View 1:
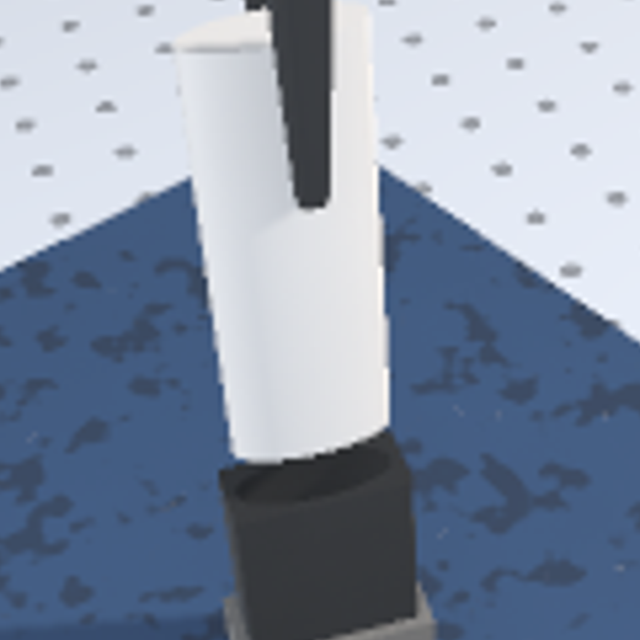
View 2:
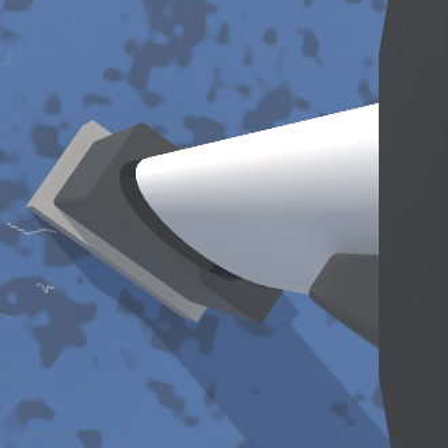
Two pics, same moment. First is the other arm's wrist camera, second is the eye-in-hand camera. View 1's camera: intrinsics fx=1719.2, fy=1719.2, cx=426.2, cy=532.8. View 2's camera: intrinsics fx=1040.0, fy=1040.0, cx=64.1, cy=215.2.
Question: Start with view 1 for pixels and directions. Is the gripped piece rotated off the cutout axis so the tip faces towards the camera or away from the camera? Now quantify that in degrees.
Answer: 0°
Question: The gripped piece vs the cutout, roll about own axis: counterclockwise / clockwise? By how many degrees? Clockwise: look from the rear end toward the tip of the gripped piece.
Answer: 0°
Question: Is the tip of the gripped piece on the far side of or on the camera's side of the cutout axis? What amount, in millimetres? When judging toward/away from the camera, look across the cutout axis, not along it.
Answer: 0.0 mm
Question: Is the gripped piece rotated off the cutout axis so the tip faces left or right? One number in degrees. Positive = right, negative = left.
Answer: 0
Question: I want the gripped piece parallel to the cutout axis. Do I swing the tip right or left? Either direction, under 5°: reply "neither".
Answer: neither
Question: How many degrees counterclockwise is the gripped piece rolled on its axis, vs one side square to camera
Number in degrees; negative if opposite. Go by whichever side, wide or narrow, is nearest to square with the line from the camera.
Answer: 11
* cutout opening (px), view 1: [314, 475]
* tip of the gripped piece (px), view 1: [312, 433]
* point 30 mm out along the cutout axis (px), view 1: [302, 343]
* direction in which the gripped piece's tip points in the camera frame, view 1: [0.02, 0.67, 0.74]
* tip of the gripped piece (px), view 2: [219, 223]
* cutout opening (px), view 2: [200, 223]
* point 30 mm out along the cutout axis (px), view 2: [271, 225]
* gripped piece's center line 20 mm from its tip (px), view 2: [270, 224]
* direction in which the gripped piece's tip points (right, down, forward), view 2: [-0.15, 0.00, 0.99]
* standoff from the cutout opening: 10.0 mm
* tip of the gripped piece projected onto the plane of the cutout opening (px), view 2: [199, 222]
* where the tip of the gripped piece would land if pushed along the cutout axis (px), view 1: [316, 475]
